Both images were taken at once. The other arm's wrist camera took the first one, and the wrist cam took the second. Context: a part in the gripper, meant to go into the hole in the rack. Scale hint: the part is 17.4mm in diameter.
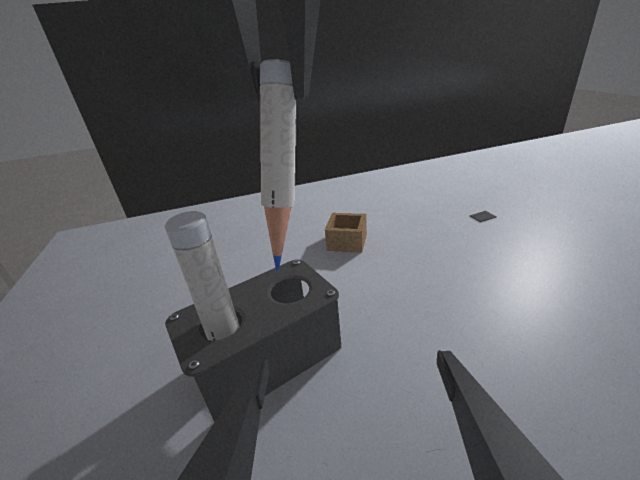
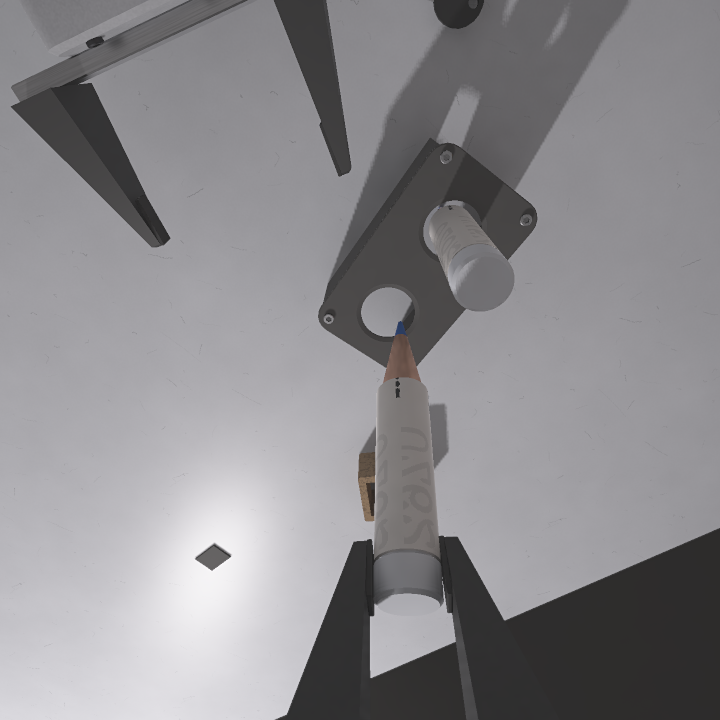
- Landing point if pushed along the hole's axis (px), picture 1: (281, 290)
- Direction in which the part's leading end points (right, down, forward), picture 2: [0.04, -0.71, 0.70]
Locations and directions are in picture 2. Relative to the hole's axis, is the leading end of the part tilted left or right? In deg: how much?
3 degrees right
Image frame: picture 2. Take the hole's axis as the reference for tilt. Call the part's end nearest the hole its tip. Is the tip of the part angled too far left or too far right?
Too far right
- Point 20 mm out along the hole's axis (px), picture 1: (284, 261)
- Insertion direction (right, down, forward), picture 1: [0.09, 0.85, 0.52]
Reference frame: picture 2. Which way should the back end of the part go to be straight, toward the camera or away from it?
Toward the camera, by 18°.
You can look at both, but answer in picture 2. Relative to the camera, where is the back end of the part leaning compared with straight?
Away from the camera
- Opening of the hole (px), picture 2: (388, 313)
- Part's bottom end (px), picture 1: (277, 270)
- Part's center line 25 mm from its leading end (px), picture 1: (277, 226)
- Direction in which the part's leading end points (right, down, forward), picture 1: [-0.04, 0.97, 0.26]
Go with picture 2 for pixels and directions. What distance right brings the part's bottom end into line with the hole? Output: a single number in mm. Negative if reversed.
-4.6
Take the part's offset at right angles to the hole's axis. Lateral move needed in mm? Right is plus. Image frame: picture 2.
-4.6 mm
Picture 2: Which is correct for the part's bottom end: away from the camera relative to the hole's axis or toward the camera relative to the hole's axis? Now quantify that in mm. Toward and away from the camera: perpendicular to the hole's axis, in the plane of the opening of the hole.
1.7 mm toward
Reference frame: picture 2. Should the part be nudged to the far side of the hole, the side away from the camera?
Yes
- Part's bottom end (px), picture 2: (400, 322)
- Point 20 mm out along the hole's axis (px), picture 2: (389, 333)
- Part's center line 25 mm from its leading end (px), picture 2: (401, 369)
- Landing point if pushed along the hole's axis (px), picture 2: (398, 308)
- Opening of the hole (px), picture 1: (289, 289)
